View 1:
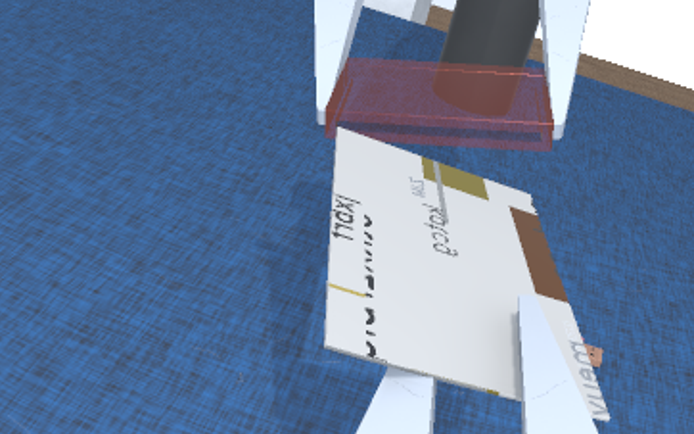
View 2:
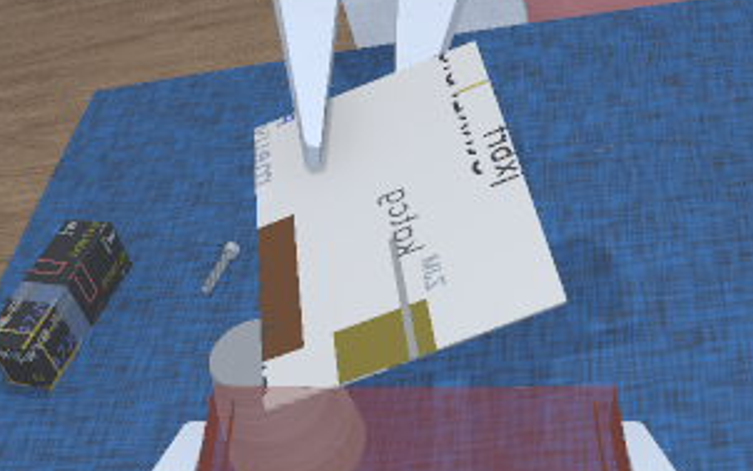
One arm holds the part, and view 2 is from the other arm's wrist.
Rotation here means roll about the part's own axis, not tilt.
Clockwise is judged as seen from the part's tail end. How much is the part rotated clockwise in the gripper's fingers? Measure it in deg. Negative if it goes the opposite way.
24
